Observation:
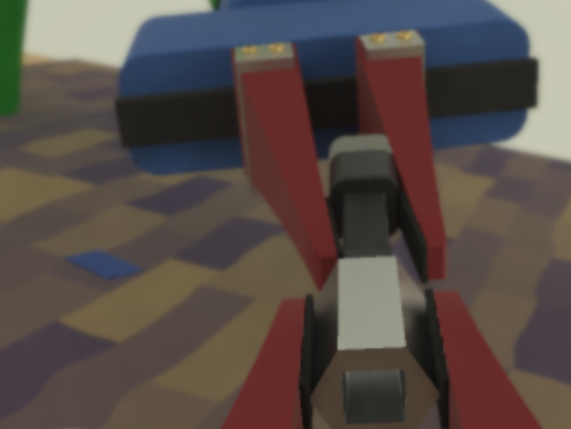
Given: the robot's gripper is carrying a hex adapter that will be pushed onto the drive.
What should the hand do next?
It's lined up and straight, so guide it straight on.
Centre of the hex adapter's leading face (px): (369, 299)
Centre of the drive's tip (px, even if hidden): (368, 275)
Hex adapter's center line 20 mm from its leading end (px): (372, 356)
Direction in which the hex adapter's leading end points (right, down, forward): [0.05, -0.45, 0.89]
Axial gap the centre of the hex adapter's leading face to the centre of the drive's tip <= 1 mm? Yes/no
No
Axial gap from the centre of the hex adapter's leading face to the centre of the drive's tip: 10 mm
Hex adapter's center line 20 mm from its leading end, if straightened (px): (372, 356)
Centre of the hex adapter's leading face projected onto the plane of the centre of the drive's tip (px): (368, 275)
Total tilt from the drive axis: 0°
